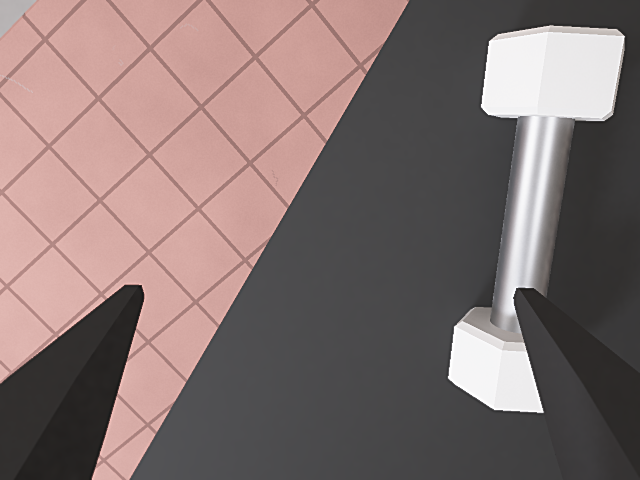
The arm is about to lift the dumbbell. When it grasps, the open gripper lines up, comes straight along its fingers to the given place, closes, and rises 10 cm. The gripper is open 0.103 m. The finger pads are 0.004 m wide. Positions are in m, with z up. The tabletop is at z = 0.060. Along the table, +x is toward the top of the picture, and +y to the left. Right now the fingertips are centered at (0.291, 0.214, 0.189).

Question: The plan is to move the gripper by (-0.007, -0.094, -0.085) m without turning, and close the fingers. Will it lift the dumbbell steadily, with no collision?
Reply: No

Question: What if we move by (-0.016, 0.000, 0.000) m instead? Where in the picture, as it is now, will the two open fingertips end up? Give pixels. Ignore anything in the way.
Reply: (147, 343) and (509, 347)

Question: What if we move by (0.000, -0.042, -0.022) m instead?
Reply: (298, 268) and (623, 271)

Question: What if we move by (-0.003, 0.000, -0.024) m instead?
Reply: (170, 275) and (487, 278)

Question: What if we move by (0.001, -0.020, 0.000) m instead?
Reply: (215, 285) and (589, 288)

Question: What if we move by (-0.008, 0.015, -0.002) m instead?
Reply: (95, 313) and (457, 316)

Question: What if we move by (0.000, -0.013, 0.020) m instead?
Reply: (168, 316) and (603, 320)

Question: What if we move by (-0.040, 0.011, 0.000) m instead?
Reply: (115, 417) and (464, 421)

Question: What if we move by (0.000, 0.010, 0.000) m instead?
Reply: (108, 289) and (479, 292)
